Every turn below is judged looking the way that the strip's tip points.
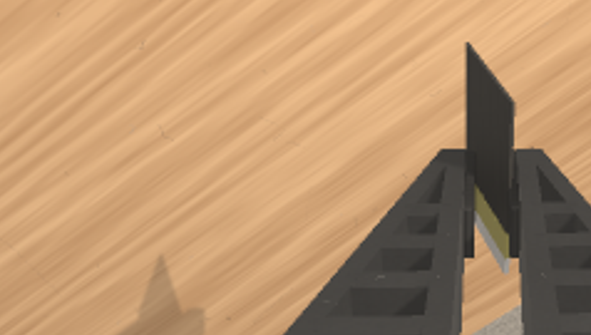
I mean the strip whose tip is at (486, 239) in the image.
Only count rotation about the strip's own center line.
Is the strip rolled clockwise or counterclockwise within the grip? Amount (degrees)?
Counterclockwise, 25°
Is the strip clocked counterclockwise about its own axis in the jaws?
Yes
